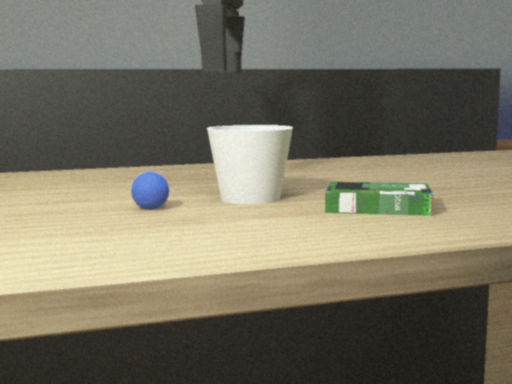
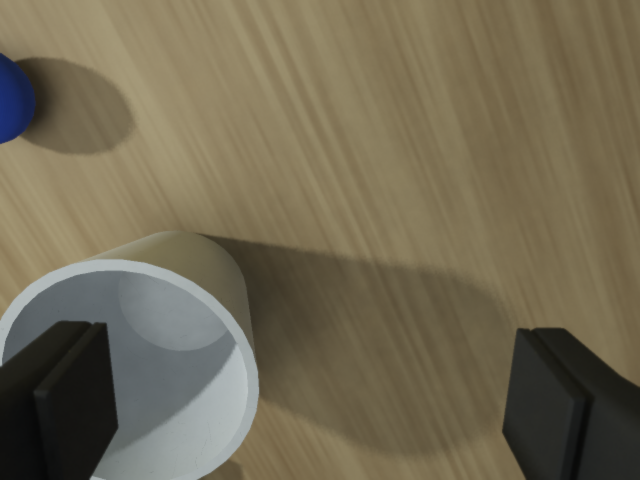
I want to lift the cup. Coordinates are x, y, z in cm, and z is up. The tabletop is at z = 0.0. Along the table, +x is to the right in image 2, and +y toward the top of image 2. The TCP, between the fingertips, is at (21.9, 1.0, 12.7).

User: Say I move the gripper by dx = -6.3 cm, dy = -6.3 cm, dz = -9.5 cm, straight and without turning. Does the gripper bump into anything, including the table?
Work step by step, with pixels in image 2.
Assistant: Path of the gripper's tip: (311, 378) to (156, 386)
Height above the table: 12.7 cm to 3.2 cm
After 9.0 cm, a finger hits the cup at (43, 411).
Answer: Yes.
